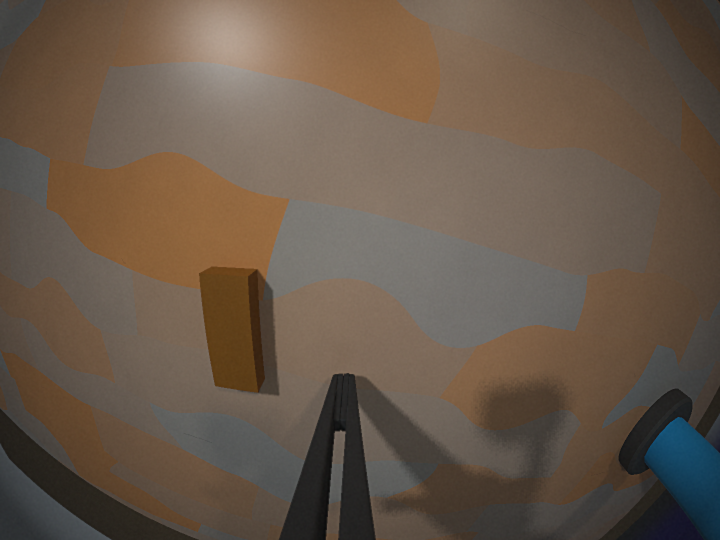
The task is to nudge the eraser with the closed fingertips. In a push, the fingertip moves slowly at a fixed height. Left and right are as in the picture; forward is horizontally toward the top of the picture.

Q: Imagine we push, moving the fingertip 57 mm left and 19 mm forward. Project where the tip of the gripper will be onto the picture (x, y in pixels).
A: (219, 336)

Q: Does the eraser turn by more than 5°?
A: Yes

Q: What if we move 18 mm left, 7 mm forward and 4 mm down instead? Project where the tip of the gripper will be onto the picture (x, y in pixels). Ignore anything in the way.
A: (304, 359)
